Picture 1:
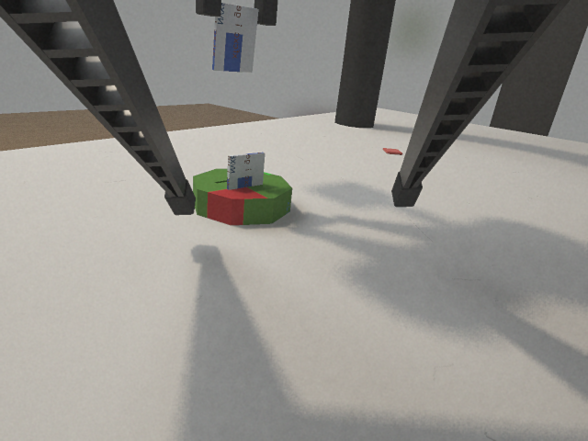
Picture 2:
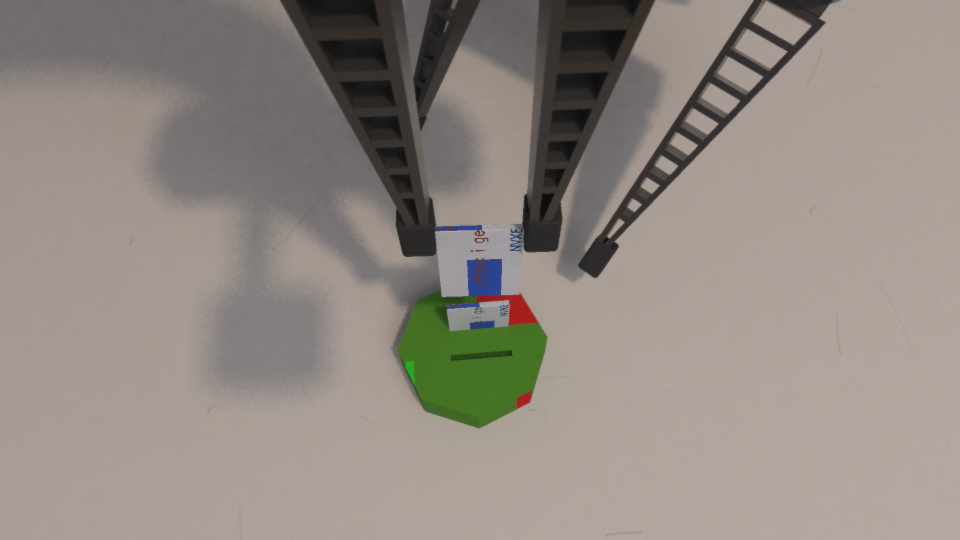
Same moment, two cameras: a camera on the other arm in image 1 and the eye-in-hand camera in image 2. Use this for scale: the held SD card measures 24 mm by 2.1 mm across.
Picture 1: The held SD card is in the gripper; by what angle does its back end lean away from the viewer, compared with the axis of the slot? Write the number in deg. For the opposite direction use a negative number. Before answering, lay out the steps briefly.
If it were straight, the held SD card would be seen about 87° from end-on
It's seen about 82° from end-on
Its back end leans 87 - 82 = 5° toward the viewer, so its lower end points away from the viewer
=> -5

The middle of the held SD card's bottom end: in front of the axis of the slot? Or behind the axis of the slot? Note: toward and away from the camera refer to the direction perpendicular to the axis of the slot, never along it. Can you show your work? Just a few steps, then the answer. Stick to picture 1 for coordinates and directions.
Picture 1: lower end at [232, 71], slot at [233, 180]
Picture 2: lower end at [480, 293], slot at [481, 355]
Let g be the gap along the axis, d the offset away from picture 1's camera, and s the offset to the right in picture 1
s ≈ -2.6 mm
In picture 1 it looks 59.5 mm out along the axis: 0.95 g + 0.31 d = 59.5
In picture 2 it looks 19.2 mm out along the axis: 0.38 g - 0.79 d + 0.48 s = 19.2
Solving: g = 61.4 mm, d = 3.7 mm
=> Behind

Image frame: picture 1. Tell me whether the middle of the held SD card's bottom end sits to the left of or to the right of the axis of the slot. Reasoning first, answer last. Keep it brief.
Lower end at [232, 71], slot at [233, 180]
Gap along the axis ≈ 61.4 mm
Pushed straight in, it lands at [228, 178]
Its miss has a component of 4.4 px to the left
Scale that way ≈ 1.66 px/mm
Offset = 4.4 / 1.66 = 2.7 mm
=> Left

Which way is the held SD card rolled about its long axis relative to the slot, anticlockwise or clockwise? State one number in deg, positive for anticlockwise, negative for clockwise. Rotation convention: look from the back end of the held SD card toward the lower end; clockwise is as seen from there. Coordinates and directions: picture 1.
-3

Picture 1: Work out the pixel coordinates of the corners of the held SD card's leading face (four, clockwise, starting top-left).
[212, 69], [250, 72], [252, 72], [214, 70]

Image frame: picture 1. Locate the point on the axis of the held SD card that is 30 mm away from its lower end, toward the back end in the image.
[237, 9]

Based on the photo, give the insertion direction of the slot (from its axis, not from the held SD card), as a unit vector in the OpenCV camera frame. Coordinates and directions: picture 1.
[-0.10, 0.91, 0.39]

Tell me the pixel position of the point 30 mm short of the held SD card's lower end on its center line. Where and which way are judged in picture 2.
[479, 232]

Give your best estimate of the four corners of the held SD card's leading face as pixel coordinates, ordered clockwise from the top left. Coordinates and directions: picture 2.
[441, 291], [518, 289], [519, 294], [441, 297]

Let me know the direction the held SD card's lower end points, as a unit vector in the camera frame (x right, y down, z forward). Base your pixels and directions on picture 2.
[0.01, 0.58, 0.81]

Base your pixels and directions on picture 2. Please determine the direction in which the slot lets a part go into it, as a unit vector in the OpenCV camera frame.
[0.02, 0.49, 0.87]

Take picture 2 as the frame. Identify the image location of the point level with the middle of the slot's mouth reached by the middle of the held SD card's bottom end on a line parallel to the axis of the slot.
[483, 365]
